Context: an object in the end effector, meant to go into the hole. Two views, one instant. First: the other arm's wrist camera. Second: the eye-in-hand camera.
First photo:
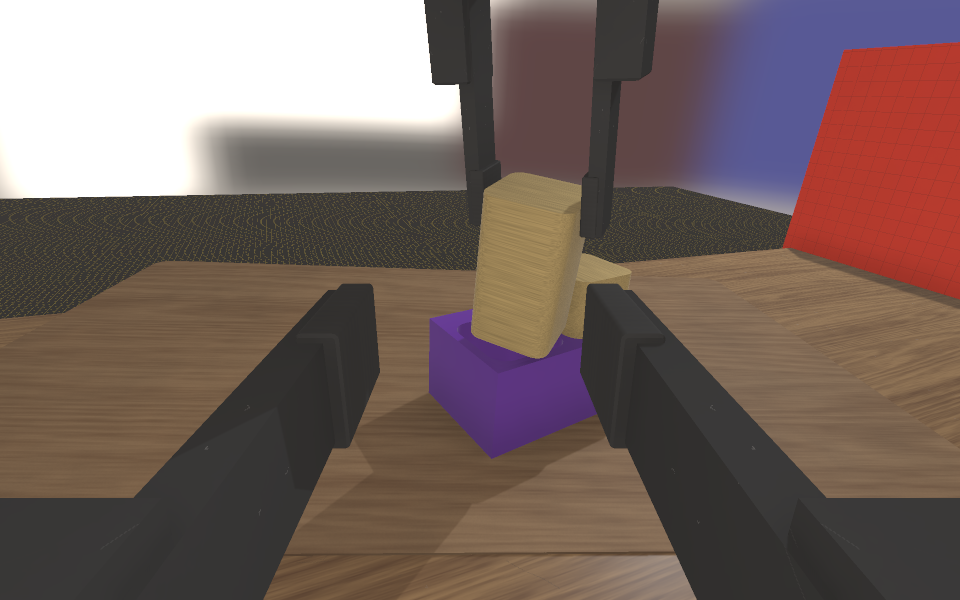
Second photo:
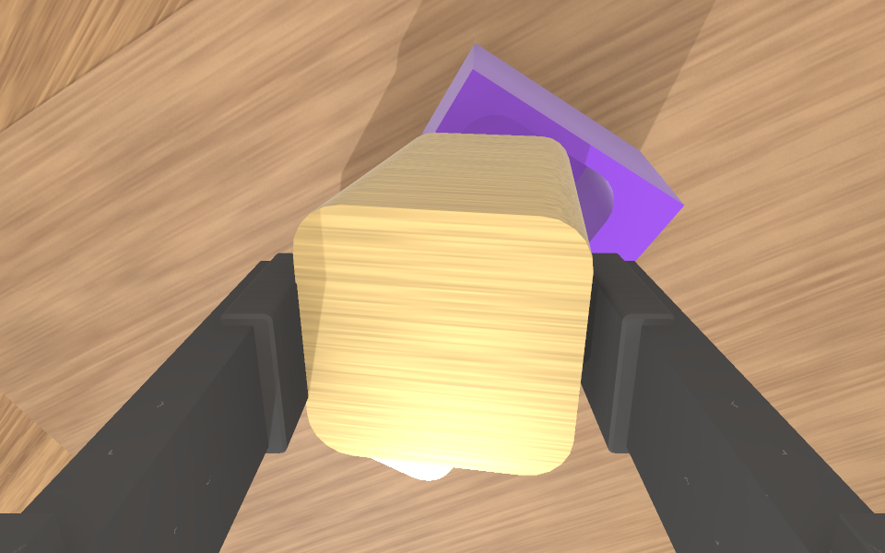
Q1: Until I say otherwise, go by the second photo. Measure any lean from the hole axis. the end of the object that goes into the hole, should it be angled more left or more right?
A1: left

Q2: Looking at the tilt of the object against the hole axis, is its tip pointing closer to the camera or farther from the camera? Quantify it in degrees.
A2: Farther, 8°

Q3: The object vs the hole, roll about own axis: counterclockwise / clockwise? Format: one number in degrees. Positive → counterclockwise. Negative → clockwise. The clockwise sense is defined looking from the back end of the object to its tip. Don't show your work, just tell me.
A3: 31

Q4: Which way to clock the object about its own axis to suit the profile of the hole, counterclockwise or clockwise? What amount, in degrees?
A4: Clockwise, 31°

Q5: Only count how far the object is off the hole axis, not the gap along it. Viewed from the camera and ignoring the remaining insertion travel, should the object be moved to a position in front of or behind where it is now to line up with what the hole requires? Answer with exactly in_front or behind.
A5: behind

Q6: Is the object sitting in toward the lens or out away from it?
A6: in
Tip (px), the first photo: [519, 326]
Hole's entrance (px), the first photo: [509, 334]
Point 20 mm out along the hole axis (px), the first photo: [512, 302]
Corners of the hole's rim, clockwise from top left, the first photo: [450, 326], [517, 310], [571, 343], [499, 365]
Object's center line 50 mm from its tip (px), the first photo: [532, 245]
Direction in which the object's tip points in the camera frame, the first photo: [-0.09, 0.85, 0.53]
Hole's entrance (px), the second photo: [507, 218]
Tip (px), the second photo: [484, 215]
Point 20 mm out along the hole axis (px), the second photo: [510, 248]
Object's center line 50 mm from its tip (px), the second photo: [460, 281]
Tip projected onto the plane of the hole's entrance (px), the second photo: [484, 203]
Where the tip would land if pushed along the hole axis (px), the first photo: [518, 341]
